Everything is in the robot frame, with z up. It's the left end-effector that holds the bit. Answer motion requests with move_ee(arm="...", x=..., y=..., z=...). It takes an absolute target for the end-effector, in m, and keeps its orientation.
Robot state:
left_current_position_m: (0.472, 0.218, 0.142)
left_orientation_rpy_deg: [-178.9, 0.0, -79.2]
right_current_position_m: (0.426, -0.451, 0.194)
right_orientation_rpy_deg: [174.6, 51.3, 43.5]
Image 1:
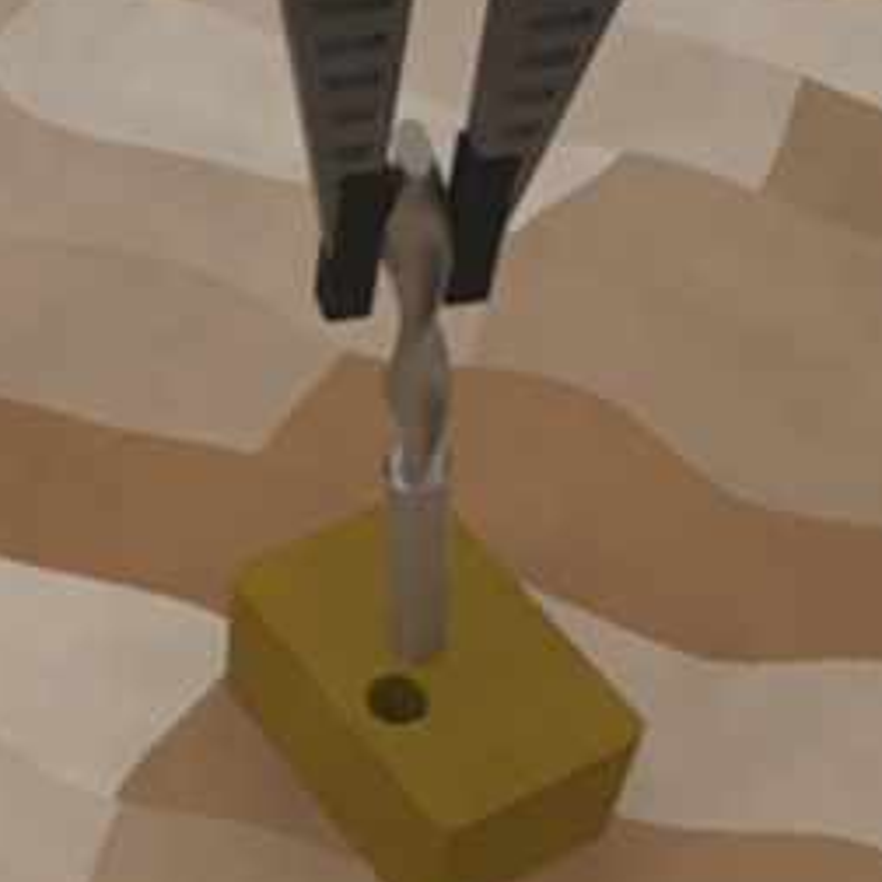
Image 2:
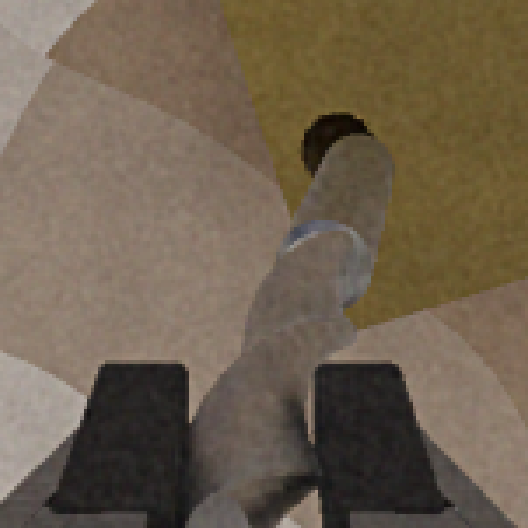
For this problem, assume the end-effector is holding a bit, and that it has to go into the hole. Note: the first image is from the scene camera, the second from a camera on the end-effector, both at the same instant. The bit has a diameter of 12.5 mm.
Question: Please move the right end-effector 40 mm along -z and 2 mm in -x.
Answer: move_ee(arm="right", x=0.424, y=-0.451, z=0.154)

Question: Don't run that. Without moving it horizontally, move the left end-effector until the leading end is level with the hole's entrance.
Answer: move_ee(arm="left", x=0.472, y=0.218, z=0.126)
